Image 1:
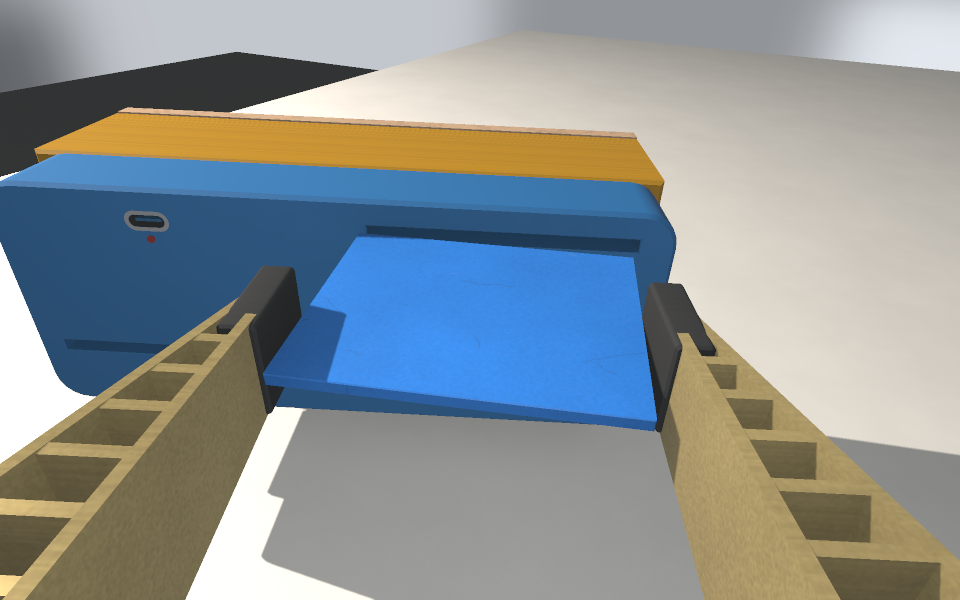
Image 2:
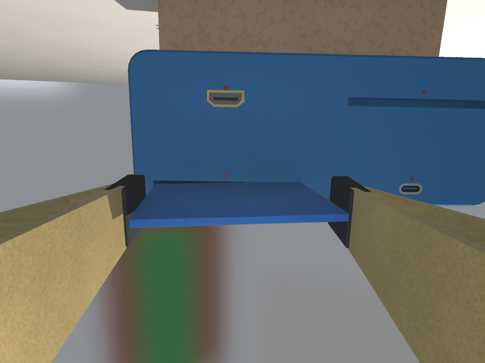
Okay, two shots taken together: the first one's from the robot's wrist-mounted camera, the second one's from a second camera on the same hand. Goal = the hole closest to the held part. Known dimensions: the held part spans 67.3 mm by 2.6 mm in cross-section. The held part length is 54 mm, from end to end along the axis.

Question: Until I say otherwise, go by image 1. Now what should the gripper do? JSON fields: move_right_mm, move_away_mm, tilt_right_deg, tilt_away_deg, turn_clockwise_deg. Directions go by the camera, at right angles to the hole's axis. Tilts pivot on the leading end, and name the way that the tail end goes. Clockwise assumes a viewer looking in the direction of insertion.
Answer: {"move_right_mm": 2.4, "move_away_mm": -0.9, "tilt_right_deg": 6, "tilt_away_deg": -3, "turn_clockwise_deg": 1}
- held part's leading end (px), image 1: (492, 249)
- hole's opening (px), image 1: (502, 239)
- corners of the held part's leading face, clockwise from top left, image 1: (360, 232), (631, 257), (630, 266), (361, 241)
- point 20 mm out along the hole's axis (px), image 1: (502, 278)
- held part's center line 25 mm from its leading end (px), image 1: (477, 305)
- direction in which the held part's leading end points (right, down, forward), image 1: [0.14, -0.55, 0.82]
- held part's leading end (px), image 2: (229, 185)
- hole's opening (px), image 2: (224, 185)
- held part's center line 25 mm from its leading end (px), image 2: (234, 197)
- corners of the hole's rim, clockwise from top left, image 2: (153, 180), (296, 183), (295, 190), (153, 187)
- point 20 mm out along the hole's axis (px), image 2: (222, 196)
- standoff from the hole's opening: 3.7 mm
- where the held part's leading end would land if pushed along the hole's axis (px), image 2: (229, 183)
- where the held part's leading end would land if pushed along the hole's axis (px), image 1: (493, 242)

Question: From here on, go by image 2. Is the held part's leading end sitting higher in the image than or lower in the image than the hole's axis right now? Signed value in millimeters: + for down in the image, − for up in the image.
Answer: -0.9

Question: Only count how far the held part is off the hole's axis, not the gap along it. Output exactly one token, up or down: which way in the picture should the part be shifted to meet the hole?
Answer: down
